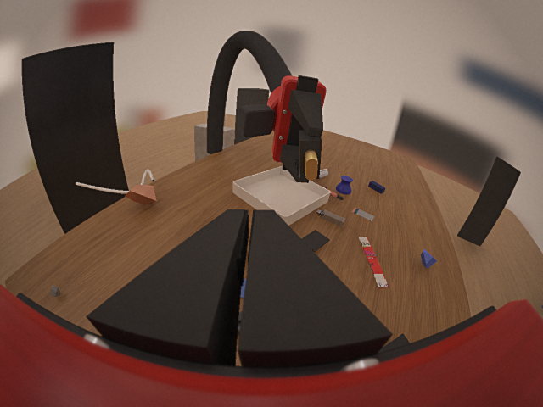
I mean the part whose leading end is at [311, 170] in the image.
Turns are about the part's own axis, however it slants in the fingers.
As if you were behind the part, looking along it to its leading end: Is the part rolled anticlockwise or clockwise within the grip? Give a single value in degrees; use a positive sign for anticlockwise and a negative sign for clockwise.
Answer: -11.1
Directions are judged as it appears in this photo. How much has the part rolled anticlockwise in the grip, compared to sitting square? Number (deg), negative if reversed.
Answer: 11.1
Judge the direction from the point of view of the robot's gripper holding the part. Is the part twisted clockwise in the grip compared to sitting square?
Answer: Yes
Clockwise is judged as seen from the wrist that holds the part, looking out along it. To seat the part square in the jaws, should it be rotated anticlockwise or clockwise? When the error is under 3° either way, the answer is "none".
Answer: Anticlockwise
